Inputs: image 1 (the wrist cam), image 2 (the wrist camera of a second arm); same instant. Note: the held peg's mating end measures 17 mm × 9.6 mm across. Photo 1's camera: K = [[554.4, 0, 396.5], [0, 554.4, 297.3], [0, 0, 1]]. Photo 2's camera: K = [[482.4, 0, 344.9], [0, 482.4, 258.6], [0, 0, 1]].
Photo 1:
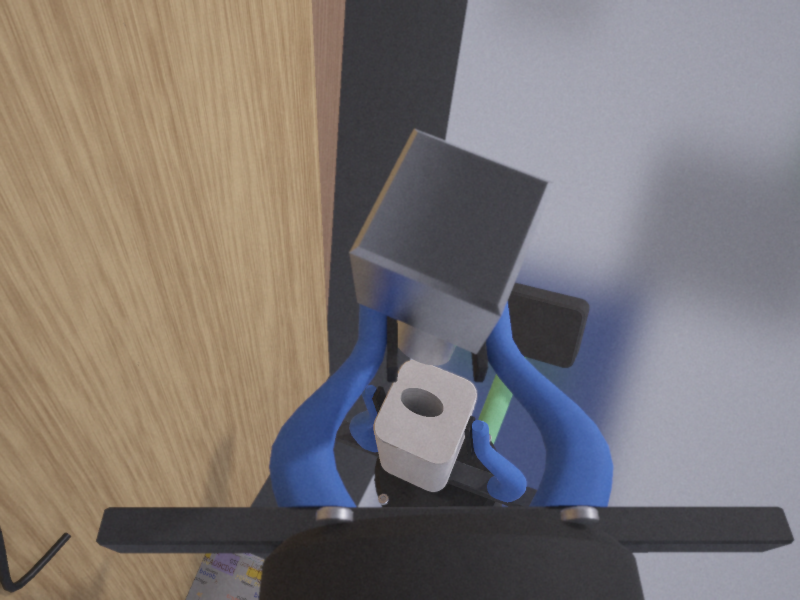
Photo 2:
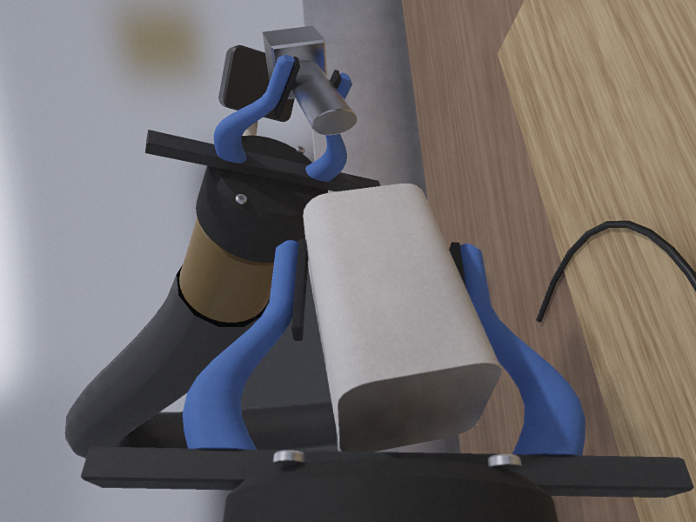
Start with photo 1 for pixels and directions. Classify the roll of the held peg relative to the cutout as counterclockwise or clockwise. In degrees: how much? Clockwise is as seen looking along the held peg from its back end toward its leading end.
Counterclockwise, 0.2 degrees
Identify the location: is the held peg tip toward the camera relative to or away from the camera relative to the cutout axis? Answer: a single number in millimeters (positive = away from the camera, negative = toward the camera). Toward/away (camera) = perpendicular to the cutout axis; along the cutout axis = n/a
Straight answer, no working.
-3.3
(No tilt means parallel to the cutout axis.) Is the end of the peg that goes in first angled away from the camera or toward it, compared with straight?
away
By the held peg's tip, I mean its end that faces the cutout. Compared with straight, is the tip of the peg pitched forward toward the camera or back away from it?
The tip is pitched back away from the camera.
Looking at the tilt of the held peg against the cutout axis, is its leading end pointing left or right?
Left
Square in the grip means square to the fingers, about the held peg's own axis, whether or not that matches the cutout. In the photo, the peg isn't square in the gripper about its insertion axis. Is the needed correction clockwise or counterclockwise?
Counterclockwise
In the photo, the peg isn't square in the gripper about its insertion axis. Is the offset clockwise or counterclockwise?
Clockwise
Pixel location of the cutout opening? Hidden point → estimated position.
(421,402)
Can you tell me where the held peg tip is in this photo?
(422,346)
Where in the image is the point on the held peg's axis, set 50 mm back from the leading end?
(438,285)
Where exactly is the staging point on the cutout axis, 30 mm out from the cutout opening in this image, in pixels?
(423,372)
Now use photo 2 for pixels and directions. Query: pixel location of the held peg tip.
(335,122)
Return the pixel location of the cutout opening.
(372,229)
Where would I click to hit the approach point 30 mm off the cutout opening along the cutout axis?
(352,163)
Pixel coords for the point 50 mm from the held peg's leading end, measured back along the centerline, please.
(304,75)
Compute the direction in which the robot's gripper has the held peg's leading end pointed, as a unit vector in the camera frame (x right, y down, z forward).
[0.28, 0.61, -0.74]
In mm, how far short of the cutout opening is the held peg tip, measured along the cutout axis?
58.3 mm
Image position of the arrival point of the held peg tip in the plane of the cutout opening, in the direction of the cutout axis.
(369,238)
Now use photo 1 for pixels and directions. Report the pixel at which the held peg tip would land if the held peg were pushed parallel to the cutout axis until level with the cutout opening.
(420,410)
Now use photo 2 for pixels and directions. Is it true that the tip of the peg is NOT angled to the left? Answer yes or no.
yes
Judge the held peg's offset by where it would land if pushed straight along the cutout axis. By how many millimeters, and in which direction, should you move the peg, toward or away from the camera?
3.0 mm toward the camera
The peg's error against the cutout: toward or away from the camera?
Away
